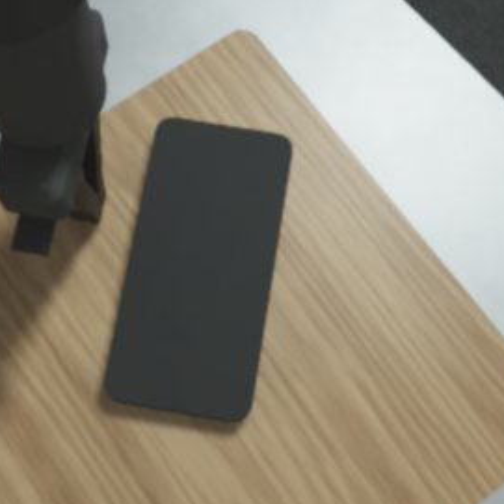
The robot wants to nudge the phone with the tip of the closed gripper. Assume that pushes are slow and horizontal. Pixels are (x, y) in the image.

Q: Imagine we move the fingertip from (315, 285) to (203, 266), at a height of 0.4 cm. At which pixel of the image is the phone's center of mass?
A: (201, 264)

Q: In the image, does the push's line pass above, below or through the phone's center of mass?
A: Through it

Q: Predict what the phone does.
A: It slides along with almost no turn.
